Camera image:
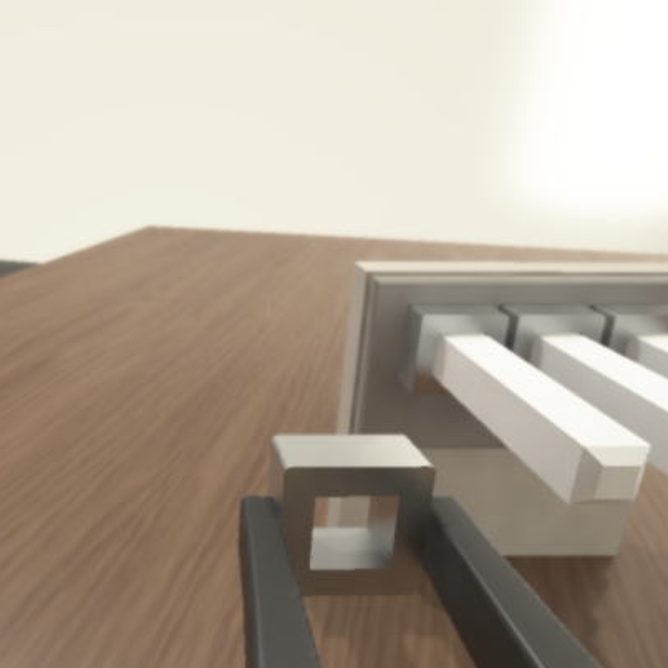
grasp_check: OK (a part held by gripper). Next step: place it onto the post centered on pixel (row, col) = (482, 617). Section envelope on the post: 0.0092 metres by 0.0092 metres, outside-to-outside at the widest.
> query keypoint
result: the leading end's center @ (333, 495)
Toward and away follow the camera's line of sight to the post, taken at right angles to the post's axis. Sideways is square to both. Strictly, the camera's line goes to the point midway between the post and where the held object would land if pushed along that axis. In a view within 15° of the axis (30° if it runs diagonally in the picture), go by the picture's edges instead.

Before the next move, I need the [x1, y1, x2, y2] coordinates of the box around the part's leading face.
[264, 433, 407, 553]
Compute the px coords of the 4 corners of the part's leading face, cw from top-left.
(270, 434), (407, 433), (392, 552), (264, 553)
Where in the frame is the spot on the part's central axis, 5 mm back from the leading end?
(343, 514)
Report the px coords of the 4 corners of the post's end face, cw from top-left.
(603, 465), (641, 465), (631, 499), (594, 499)
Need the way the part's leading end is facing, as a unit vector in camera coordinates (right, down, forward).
[-0.02, -0.33, 0.94]
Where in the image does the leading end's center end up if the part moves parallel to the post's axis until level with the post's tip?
(330, 489)
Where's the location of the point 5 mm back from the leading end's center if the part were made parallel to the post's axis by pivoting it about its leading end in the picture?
(342, 515)
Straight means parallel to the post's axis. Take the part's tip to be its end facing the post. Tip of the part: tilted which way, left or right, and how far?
2° to the left
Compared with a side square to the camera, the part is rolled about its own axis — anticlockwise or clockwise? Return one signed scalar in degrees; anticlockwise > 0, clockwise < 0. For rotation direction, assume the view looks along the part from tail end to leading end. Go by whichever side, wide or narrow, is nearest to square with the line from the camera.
-29
